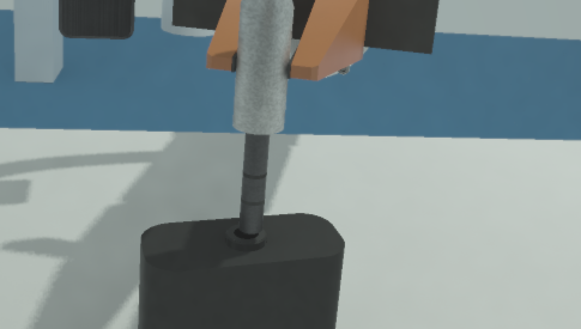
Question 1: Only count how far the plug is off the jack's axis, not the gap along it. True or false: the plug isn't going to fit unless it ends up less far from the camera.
False
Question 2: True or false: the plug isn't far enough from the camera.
True
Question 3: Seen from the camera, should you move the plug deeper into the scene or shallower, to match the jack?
Deeper
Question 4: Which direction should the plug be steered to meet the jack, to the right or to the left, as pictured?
It should be steered to the left.
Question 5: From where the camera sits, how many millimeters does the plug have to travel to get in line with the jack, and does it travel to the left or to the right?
1.1 mm, to the left
